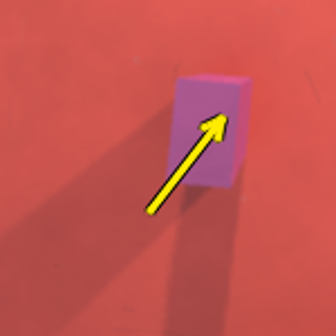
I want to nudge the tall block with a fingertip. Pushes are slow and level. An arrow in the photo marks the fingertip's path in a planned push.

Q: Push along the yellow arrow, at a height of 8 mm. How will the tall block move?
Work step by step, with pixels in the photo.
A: The push goes from [150, 210] to [221, 119].
In the photo, it goes mostly up.
The center of mass is at [216, 121]. Projected to the push's height, it's at [224, 114].
The push's line passes through the center of mass.
Pushing up, through the center of mass, slides it with almost no turn.
Answer: It slides along with almost no turn.
